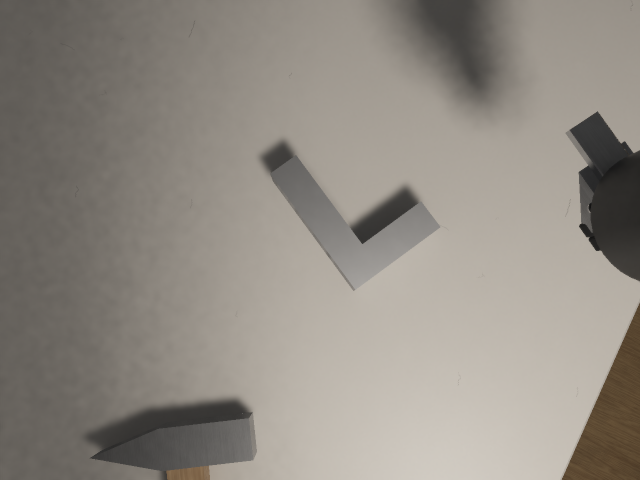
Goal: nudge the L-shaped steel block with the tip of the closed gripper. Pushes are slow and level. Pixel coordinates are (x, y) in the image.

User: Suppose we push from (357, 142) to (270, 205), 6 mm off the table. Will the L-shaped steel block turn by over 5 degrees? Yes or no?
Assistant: Yes
